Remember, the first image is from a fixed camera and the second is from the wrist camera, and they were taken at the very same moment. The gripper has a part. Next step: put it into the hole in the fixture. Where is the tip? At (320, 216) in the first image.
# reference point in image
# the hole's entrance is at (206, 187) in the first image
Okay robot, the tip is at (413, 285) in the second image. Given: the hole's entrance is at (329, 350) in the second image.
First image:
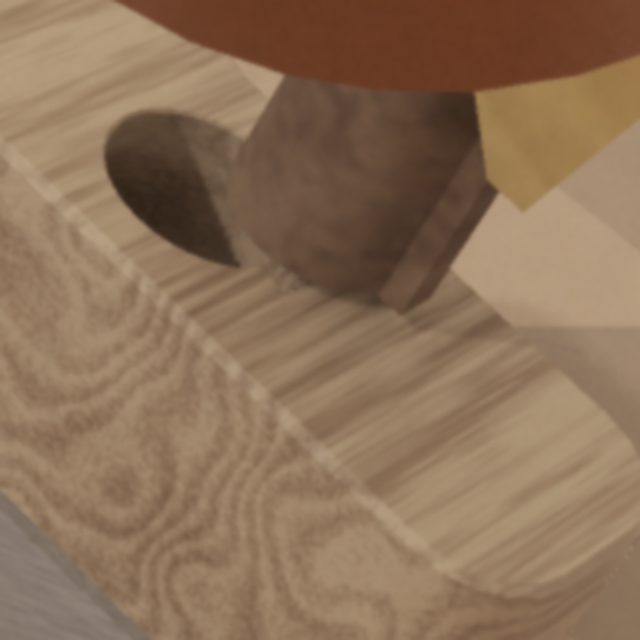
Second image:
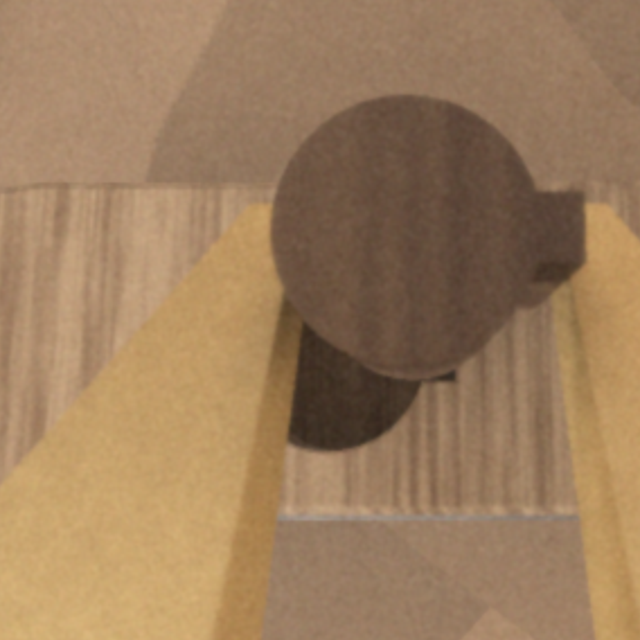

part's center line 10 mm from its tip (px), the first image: (364, 145)
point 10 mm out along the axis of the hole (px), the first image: (249, 113)
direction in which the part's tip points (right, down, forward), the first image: [-0.44, 0.66, 0.60]
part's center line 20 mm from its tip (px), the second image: (410, 266)
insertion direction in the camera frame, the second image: [0.01, 0.28, 0.96]
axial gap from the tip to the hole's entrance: 2 mm
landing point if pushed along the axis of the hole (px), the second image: (413, 287)
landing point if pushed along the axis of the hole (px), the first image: (312, 229)
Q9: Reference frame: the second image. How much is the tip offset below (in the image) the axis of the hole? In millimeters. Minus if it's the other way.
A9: -7
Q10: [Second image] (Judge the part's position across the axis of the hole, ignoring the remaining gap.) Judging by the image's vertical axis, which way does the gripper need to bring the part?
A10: Down
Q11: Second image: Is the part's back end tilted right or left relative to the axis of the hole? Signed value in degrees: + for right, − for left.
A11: 0.7
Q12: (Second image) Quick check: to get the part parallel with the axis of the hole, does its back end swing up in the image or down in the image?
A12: up
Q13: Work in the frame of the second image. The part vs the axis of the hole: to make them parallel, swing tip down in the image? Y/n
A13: yes
